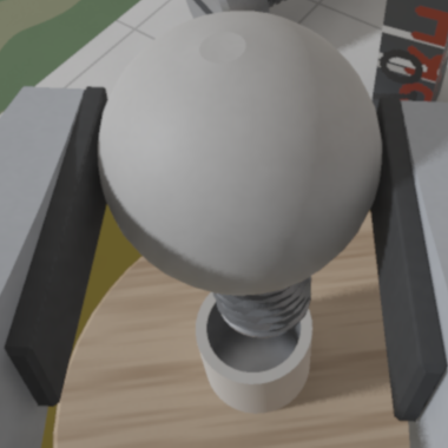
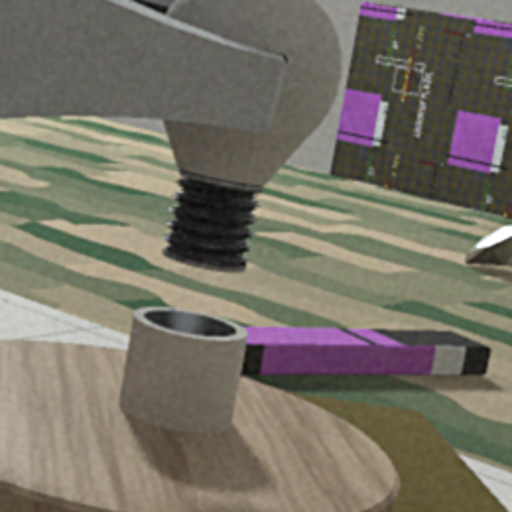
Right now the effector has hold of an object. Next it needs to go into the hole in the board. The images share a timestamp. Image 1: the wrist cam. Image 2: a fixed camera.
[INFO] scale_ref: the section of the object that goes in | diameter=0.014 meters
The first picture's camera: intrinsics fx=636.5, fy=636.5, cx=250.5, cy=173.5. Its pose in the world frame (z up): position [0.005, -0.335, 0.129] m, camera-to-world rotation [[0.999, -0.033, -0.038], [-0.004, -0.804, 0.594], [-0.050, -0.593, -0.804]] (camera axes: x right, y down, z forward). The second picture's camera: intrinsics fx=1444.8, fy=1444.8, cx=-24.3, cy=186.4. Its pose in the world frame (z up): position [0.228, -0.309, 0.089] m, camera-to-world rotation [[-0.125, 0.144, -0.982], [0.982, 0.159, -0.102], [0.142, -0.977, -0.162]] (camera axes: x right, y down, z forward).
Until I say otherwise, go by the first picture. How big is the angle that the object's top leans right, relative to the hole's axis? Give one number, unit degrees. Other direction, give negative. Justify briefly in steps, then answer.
Lower end at (264, 294)
30 mm back along its center line: (241, 161)
If it were straight, that would be at (254, 169)
The difference has a component of 11.9 px left
At about 9.4 px/mm, that's 11.9 / 9.4 = 1.3 mm
Its top leans asin(1.3 / 30) = 2° that way, so its lower end points right
So: -2

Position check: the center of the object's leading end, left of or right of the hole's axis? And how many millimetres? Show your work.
Lower end at (264, 294), hole at (253, 325)
Gap along the axis ≈ 10.4 mm
Pushed straight in, it lands at (266, 324)
Its miss has a component of 12.8 px right
Scale that way ≈ 6.38 px/mm
Offset = 12.8 / 6.38 = 2.0 mm
So: Right, 2.0 mm

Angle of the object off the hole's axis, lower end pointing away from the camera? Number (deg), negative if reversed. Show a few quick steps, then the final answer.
Lower end at (264, 294)
30 mm back along its center line: (241, 161)
If it were straight, that would be at (254, 169)
The difference has a component of 9.4 px away from the camera
At about 7.48 px/mm, that's 9.4 / 7.48 = 1.3 mm
Its top leans asin(1.3 / 30) = 2° that way, so its lower end points toward the camera
So: -2
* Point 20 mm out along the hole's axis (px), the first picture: (246, 264)
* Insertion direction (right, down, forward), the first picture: [0.05, 0.59, 0.80]
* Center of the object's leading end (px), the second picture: (203, 262)
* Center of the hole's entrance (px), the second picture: (190, 323)
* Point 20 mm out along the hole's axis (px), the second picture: (211, 200)
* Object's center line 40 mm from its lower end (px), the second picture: (256, 10)
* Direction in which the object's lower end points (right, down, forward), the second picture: [-0.18, 0.98, 0.12]
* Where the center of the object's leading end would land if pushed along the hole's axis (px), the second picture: (192, 326)

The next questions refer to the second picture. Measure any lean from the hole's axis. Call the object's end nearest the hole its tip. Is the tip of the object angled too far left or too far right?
Too far left

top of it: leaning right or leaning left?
right

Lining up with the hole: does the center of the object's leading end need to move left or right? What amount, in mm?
Left, 0.4 mm
